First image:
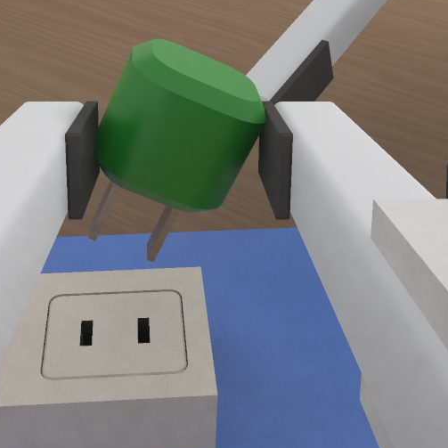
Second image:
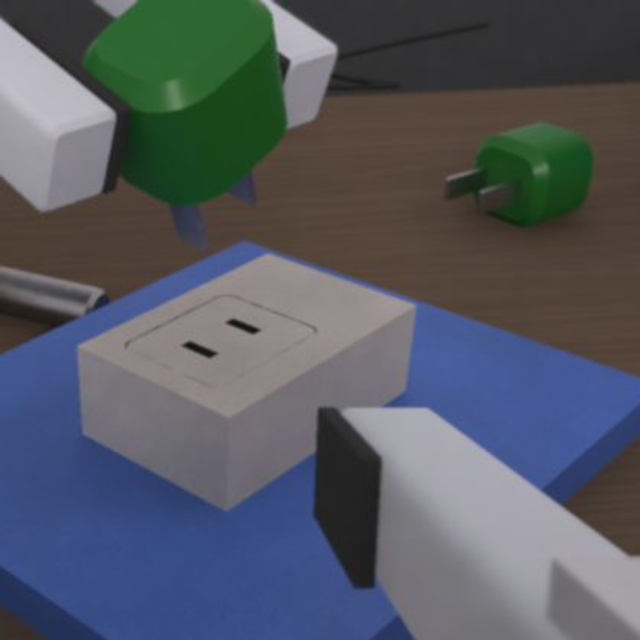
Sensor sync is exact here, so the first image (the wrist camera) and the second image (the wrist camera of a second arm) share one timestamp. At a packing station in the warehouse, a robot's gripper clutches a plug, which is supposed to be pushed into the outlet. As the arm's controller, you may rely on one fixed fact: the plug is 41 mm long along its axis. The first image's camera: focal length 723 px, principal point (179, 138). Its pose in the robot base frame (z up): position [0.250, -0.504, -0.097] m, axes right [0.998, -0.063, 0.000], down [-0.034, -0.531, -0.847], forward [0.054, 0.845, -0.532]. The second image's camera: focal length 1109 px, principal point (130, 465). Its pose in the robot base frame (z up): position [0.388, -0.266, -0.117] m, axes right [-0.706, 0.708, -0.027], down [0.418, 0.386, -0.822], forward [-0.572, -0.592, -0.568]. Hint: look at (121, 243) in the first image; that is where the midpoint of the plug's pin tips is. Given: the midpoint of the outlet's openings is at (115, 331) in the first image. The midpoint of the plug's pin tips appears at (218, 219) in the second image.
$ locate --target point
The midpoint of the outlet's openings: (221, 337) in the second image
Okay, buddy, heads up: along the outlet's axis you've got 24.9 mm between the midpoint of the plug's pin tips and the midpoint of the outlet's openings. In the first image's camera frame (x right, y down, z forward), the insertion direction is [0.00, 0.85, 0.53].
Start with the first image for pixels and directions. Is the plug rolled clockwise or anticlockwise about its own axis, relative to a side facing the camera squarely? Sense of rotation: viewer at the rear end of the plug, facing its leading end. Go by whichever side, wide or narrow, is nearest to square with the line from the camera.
Anticlockwise
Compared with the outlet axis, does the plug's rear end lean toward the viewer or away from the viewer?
Away
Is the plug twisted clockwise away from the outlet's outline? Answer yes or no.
Yes
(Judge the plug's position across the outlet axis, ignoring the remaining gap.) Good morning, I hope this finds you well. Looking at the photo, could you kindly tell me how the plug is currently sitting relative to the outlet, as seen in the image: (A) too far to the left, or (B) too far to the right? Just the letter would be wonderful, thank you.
B
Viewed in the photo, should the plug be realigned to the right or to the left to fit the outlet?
Left
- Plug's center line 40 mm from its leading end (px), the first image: (203, 73)
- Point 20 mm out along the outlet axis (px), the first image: (110, 264)
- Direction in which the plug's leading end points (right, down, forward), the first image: [-0.41, 0.84, 0.35]
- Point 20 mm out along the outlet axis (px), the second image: (223, 240)
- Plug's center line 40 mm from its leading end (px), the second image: (174, 33)
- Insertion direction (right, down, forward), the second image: [0.03, 0.82, 0.57]
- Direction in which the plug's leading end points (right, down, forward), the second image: [0.23, 0.51, 0.83]
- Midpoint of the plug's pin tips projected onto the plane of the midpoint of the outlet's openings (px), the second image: (215, 343)
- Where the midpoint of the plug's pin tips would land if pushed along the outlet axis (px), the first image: (125, 329)
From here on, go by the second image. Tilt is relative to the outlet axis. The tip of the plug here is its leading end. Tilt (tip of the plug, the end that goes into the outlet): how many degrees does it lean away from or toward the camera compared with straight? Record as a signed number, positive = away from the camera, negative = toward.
24°
